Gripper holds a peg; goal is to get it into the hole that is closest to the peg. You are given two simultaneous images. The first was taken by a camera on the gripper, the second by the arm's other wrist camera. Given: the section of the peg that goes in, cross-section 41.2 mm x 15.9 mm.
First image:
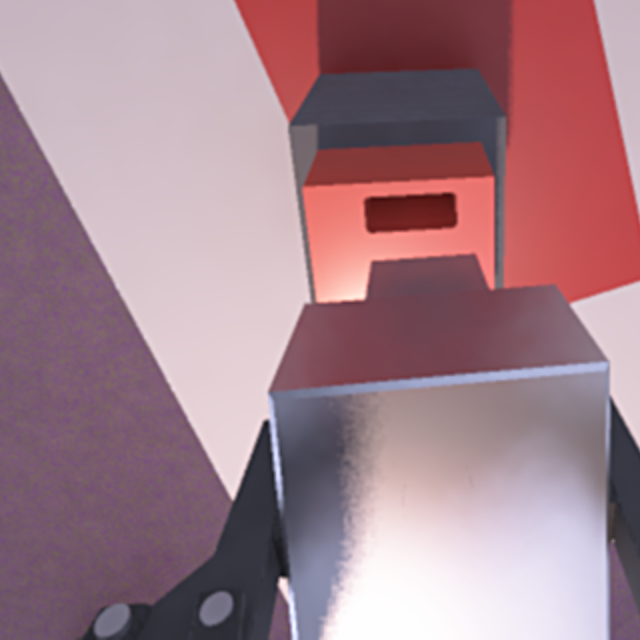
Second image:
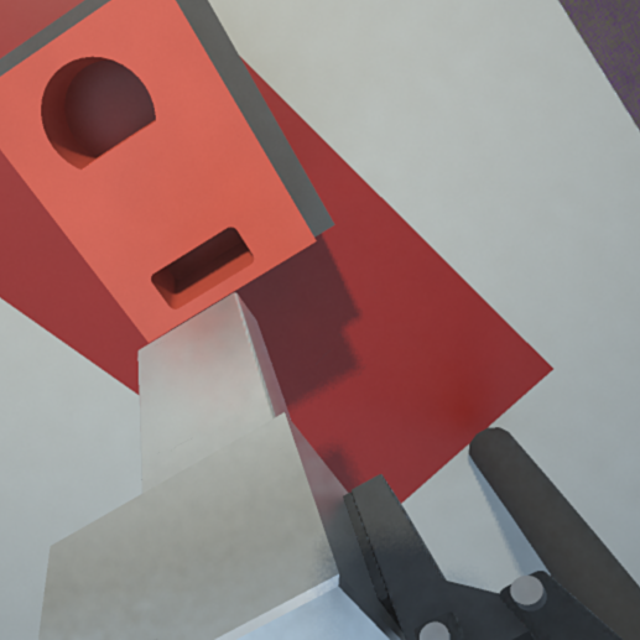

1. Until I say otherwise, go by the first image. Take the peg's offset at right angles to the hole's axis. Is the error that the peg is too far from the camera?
No
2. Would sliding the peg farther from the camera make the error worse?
No
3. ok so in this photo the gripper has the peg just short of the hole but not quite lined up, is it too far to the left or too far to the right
too far to the right
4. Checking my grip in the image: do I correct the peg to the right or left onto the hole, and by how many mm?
Left, 4.5 mm
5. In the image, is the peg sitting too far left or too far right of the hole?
Right
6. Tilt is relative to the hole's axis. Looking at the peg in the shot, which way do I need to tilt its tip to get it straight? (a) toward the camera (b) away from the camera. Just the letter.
a
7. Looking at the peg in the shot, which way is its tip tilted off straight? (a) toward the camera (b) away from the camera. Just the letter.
b
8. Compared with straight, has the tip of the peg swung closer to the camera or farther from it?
farther
